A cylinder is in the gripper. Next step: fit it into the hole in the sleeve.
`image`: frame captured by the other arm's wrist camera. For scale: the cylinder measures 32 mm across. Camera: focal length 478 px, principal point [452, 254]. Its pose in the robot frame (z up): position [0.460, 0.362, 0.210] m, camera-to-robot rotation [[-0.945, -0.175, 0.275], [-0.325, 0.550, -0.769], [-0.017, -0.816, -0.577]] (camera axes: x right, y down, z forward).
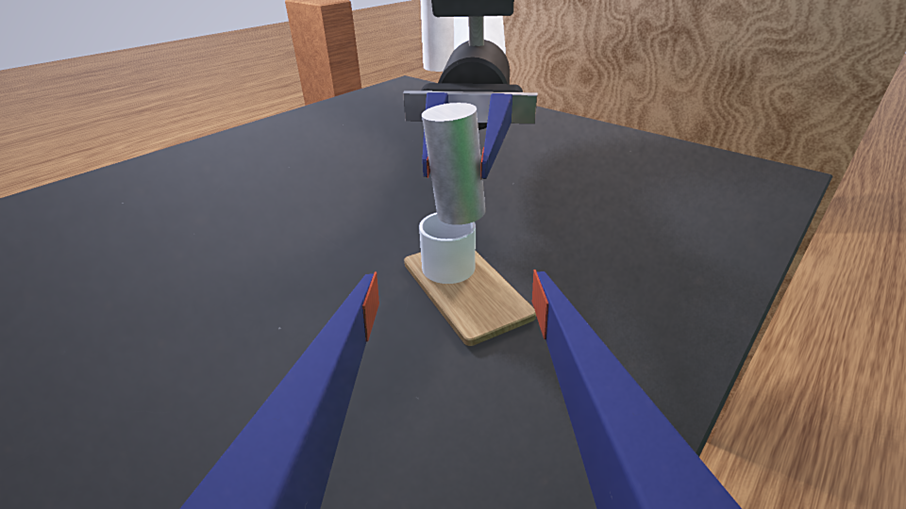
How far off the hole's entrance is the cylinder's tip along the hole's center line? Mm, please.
8.9 mm

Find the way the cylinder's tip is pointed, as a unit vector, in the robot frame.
[-0.10, -0.01, -0.99]

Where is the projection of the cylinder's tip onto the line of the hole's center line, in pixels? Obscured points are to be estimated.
[447, 213]

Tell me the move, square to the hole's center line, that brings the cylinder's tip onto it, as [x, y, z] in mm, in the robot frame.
[8.4, 4.4, 0.0]

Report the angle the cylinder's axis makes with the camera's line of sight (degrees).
61

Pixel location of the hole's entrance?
[447, 225]

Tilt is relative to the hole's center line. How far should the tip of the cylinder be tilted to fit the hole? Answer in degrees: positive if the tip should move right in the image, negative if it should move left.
-6°

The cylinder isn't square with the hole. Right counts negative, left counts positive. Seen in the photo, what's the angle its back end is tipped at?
6°

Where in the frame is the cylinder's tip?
[461, 212]

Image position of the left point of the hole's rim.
[422, 225]

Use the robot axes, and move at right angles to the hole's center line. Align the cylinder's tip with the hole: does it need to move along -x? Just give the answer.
No

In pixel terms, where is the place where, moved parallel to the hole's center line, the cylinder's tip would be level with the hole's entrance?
[461, 223]

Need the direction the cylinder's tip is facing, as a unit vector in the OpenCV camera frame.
[0.12, 0.82, 0.55]

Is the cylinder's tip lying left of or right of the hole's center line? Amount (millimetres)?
9.4 mm right

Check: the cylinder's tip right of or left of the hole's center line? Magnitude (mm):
9.4 mm right

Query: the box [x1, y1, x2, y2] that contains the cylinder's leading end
[437, 200, 485, 224]
